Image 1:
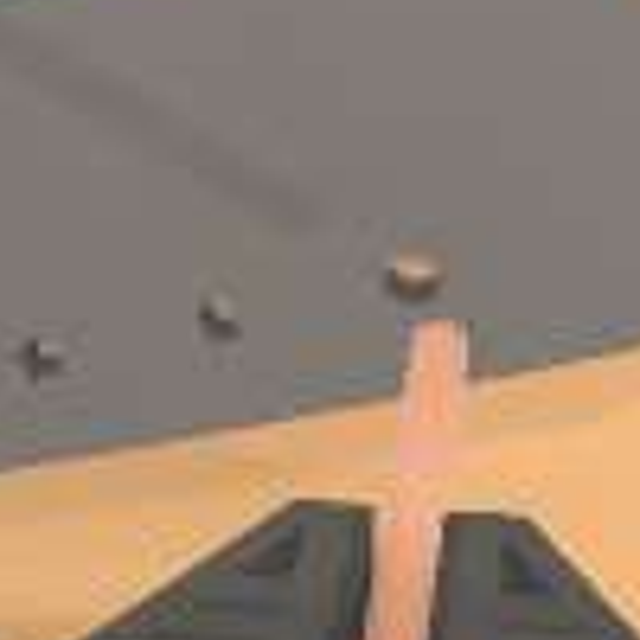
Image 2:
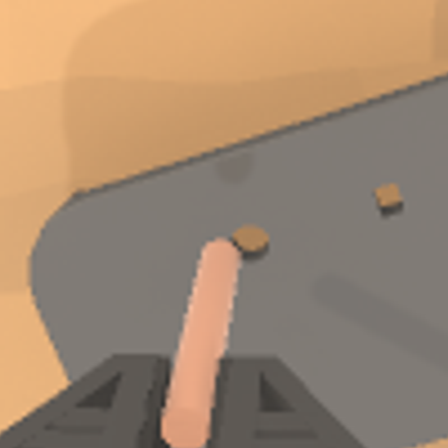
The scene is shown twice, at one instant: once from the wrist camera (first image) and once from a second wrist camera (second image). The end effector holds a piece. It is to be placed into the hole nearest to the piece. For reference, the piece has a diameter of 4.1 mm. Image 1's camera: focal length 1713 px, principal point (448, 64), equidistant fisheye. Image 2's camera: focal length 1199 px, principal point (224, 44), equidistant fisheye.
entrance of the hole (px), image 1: (411, 281)
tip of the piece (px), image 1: (440, 345)
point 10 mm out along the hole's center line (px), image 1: (398, 356)
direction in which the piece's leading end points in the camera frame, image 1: [0.07, -0.40, 0.91]
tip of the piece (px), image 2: (220, 257)
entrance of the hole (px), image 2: (250, 244)
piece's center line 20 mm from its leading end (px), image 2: (202, 346)
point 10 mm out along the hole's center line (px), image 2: (244, 280)
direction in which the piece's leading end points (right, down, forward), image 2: [0.08, -0.24, 0.97]
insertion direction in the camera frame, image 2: [0.08, -0.21, 0.97]
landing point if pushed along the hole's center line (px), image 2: (225, 234)
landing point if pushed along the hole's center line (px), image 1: (447, 295)
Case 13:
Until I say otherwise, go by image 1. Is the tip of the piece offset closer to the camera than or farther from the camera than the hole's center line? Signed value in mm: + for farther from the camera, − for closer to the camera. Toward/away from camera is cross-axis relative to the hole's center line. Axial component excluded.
+1
